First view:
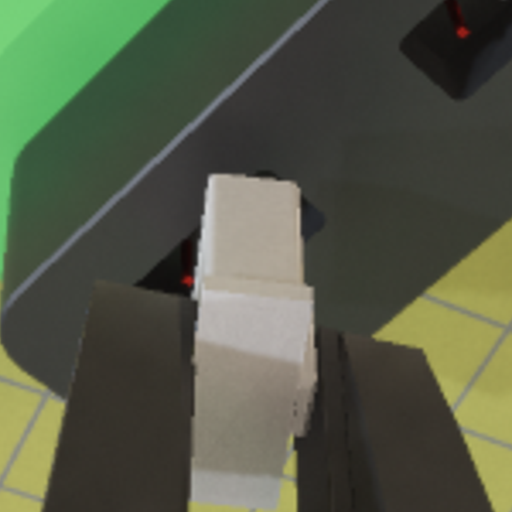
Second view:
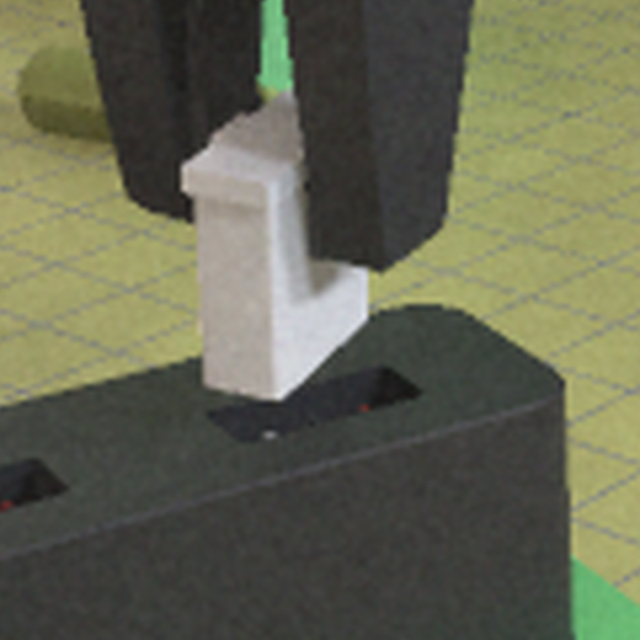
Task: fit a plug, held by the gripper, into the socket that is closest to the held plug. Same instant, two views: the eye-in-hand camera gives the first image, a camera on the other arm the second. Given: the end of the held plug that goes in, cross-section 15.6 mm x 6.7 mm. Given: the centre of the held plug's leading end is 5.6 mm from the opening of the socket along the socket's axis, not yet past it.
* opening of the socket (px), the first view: (225, 258)
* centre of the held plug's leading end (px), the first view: (241, 266)
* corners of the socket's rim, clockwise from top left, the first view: (122, 295), (264, 165), (331, 219), (189, 345)
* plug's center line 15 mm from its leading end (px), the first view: (241, 375)
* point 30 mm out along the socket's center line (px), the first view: (251, 506)
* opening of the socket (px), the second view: (316, 403)
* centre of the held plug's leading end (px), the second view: (288, 352)
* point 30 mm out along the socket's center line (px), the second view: (288, 42)
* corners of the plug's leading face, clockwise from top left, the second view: (200, 388), (296, 304), (371, 319), (279, 405)
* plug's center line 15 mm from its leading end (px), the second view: (281, 176)
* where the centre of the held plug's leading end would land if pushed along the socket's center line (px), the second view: (293, 417)
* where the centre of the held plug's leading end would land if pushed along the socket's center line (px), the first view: (236, 228)
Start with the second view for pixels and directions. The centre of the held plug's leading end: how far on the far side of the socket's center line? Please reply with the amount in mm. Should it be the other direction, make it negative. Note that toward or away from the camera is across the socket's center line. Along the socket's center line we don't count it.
-2
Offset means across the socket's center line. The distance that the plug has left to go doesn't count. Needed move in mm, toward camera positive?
-2 mm
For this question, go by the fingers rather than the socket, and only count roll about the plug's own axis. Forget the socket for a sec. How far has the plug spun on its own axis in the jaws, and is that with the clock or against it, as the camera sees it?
7 degrees against the clock
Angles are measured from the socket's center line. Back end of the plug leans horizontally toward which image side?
Right
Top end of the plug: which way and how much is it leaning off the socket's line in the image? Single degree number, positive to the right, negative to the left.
2°
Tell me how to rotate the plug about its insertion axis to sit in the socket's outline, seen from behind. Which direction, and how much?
Clockwise, 37 degrees
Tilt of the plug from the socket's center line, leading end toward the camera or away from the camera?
away
